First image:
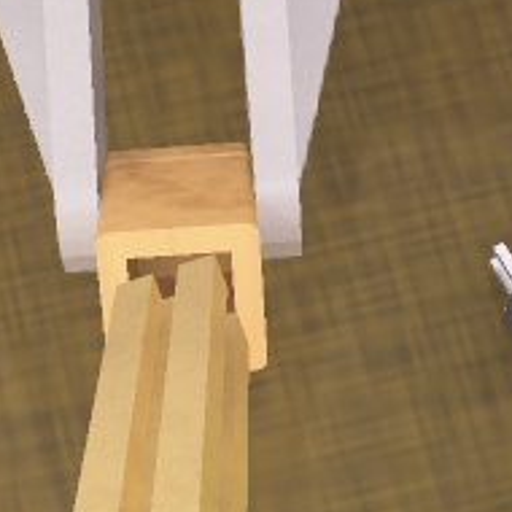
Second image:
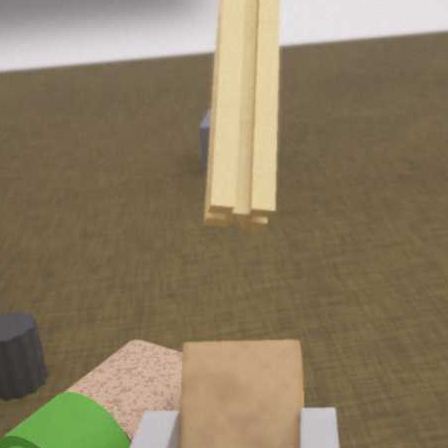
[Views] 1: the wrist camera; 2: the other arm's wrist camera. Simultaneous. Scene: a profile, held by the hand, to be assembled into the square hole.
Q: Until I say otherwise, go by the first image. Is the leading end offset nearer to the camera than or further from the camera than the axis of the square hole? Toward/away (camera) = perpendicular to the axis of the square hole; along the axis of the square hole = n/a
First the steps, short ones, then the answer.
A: The first image: leading end at [183, 315], square hole at [182, 302]
The second image: leading end at [238, 217], square hole at [246, 351]
Let g be the gap along the axis, d the offset away from the first image's camera, and s the offset to the right in the first image
s ≈ 0.0 mm
In the first image it looks 1.2 mm out along the axis: 0.42 g + 0.91 d = 1.2
In the second image it looks 20.9 mm out along the axis: 0.98 g - 0.18 d - 0.03 s = 20.9
Solving: g = 19.9 mm, d = -7.9 mm
Final answer: nearer

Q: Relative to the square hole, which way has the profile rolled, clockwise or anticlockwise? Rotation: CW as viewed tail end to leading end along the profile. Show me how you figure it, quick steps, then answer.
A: Across its leading end, its midline runs from [134, 330] to [231, 299]
Matched to the square hole, that would run from [131, 317] to [234, 312]
So it's rolled about 16° anticlockwise
Final answer: anticlockwise

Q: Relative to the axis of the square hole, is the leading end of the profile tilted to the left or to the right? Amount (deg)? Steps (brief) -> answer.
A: Leading end at [183, 315]
30 mm back along its center line: [169, 459]
If it were straight, that would be at [183, 471]
The difference has a component of 14.3 px to the left
At about 12.28 px/mm, that's 14.3 / 12.28 = 1.2 mm
Its tail end leans asin(1.2 / 30) = 2° that way, so its leading end points to the right
Final answer: right, 2 degrees

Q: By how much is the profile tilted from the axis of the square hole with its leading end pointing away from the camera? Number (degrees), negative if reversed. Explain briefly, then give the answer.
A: Leading end at [183, 315]
30 mm back along its center line: [169, 459]
If it were straight, that would be at [183, 471]
The difference has a component of 11.2 px nearer to the camera
At about 10.72 px/mm, that's 11.2 / 10.72 = 1.0 mm
Its tail end leans asin(1.0 / 30) = 2° that way, so its leading end points further from the camera
Final answer: 2
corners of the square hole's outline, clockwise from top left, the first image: [125, 258], [231, 251], [238, 345], [135, 353]
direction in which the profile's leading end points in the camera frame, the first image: [0.03, -0.37, 0.93]
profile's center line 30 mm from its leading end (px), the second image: [245, 57]
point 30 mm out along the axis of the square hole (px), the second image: [247, 180]
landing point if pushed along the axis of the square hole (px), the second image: [236, 342]
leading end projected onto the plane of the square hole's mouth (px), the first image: [182, 236]

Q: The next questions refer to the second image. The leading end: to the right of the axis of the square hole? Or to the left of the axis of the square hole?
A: left

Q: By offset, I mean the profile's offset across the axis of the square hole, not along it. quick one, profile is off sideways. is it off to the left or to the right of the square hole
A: to the left
